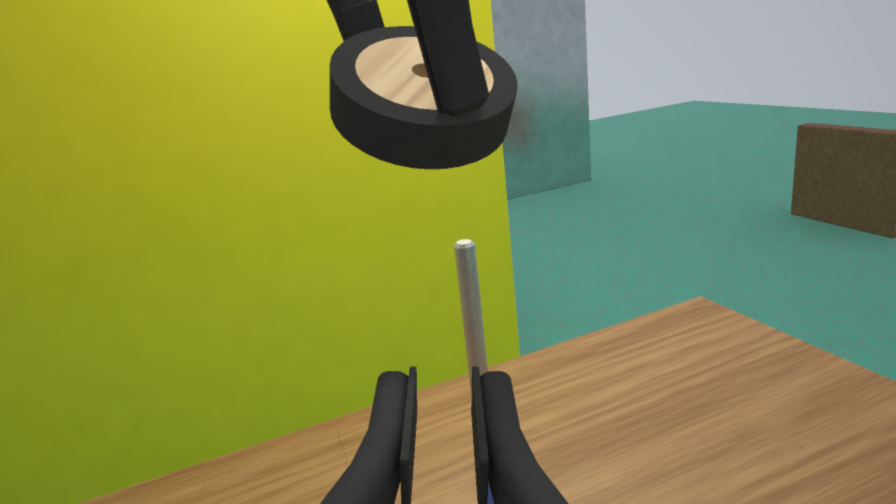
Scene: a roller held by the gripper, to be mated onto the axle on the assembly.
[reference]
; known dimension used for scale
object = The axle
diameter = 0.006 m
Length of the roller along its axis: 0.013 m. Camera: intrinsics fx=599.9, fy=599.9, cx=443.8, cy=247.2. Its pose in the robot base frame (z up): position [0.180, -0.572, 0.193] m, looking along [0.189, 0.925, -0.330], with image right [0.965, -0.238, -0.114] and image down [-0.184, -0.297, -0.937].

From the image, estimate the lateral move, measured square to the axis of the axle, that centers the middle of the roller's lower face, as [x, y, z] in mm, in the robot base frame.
[6.7, -6.4, 0.0]
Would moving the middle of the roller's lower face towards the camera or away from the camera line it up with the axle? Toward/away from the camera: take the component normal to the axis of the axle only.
towards
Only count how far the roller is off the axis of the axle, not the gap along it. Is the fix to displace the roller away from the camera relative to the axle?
No
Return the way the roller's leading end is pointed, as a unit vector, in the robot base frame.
[-0.12, 0.48, -0.87]
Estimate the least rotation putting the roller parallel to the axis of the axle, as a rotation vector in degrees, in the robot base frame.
[-29, -7, 0]
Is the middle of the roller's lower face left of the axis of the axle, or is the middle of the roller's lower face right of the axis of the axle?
left
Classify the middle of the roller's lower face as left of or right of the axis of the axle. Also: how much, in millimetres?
left, 8 mm
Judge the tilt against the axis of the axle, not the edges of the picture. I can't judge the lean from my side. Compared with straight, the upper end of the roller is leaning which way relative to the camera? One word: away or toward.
toward
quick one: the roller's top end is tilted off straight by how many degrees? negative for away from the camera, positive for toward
+27.1°
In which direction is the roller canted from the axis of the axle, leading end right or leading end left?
left
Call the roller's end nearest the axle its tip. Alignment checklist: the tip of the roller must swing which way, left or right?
right
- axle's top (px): x=463, y=241
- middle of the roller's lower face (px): x=419, y=115
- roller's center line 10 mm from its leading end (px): x=423, y=82
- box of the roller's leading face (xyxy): [330, 69, 506, 171]
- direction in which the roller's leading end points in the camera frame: [-0.13, 0.69, 0.71]
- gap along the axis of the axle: 35 mm
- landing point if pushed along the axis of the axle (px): x=435, y=239
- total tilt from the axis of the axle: 29.7°
